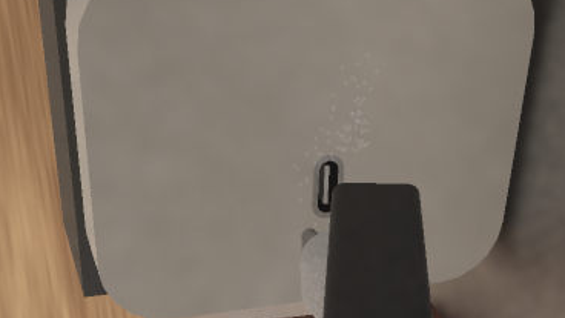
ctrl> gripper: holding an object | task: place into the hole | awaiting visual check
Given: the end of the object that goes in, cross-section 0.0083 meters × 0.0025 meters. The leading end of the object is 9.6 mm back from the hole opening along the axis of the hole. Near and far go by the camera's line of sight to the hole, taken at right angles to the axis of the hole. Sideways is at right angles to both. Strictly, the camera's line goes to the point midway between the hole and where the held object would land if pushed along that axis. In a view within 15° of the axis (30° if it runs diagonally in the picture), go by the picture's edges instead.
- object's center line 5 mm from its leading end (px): (320, 265)
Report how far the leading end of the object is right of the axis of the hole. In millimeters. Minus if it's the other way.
-8.7
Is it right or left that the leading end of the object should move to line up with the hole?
right
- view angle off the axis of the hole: 31 degrees
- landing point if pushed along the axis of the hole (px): (290, 225)
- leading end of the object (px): (309, 252)
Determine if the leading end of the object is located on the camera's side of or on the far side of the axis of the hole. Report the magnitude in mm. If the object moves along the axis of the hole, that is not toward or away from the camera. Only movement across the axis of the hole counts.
far side, 1.4 mm
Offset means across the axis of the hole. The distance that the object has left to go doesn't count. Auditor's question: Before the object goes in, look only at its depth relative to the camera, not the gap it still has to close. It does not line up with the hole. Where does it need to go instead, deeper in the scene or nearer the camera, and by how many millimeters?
Nearer the camera, 1.4 mm
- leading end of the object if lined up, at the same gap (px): (348, 212)
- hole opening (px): (327, 187)
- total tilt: 3 degrees
